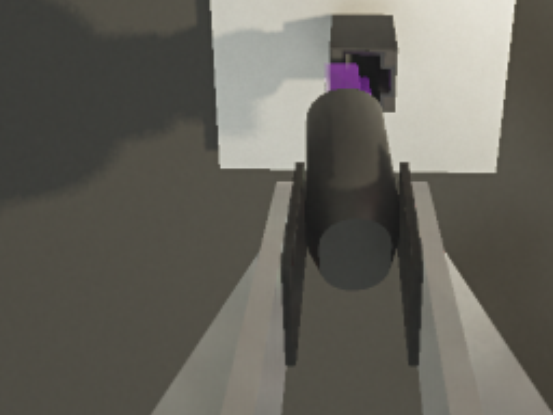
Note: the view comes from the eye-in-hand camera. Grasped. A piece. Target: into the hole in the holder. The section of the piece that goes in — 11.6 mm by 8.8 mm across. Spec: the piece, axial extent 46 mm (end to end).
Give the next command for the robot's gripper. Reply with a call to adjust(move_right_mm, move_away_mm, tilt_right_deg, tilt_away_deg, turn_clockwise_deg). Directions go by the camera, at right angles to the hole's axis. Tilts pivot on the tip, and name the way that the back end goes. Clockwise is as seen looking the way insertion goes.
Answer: adjust(4.5, 0.0, -3, -3, 1)
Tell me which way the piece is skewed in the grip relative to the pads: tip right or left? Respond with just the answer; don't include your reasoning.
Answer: left
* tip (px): (341, 87)
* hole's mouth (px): (362, 81)
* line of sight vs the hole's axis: 27 degrees
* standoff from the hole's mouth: 3.0 mm
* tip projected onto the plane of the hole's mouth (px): (341, 81)
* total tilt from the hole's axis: 5 degrees
